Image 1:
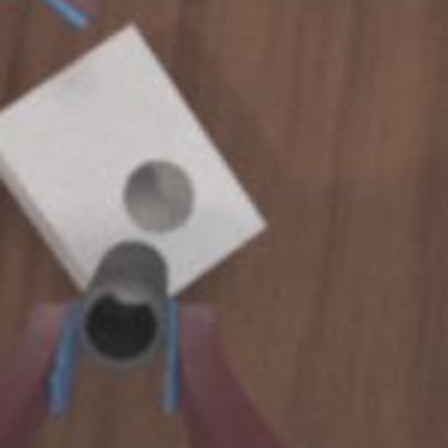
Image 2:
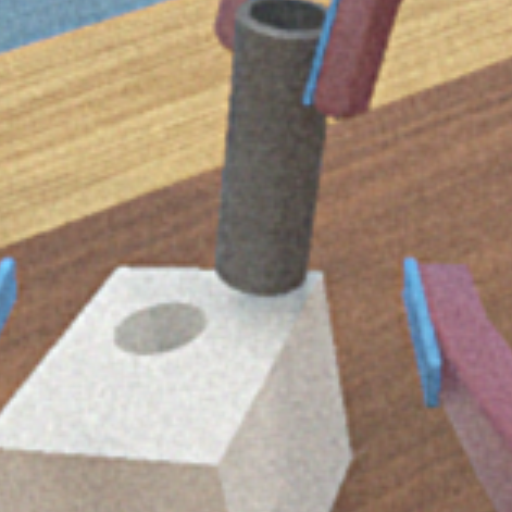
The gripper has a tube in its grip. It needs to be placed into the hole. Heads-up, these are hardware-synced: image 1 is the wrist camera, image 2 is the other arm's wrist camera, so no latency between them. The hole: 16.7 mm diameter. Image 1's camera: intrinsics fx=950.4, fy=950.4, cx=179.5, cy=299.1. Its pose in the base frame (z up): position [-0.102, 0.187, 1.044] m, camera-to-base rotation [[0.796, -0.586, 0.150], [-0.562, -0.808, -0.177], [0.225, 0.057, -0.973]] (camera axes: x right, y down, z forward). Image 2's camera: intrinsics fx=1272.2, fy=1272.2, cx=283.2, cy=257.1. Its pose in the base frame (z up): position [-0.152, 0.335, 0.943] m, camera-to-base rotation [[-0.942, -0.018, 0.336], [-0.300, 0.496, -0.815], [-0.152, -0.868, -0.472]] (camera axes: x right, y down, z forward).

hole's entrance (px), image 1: (159, 196)
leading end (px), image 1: (132, 276)
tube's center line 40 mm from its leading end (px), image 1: (123, 317)
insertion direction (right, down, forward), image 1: [-0.22, -0.06, 0.97]
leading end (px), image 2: (260, 269)
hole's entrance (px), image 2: (159, 327)
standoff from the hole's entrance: 6.0 mm
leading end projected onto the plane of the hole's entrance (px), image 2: (266, 299)
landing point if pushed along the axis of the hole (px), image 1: (128, 275)
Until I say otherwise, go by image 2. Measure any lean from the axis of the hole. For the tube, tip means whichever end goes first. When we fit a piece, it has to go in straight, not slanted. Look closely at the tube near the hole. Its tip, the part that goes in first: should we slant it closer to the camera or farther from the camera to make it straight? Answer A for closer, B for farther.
A
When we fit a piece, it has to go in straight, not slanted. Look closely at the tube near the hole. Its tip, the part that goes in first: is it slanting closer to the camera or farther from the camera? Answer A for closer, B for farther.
B
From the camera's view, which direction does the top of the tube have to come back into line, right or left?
Left
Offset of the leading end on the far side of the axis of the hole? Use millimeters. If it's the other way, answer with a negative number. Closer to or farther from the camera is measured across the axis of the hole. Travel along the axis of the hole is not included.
2.0
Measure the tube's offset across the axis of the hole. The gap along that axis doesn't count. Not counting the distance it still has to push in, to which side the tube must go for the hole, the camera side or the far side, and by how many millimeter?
To the camera side, 2.0 mm.
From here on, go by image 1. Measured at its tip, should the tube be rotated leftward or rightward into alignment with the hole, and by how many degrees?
Leftward, 12.5°
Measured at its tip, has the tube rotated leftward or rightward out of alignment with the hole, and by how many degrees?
Rightward, 12.5°
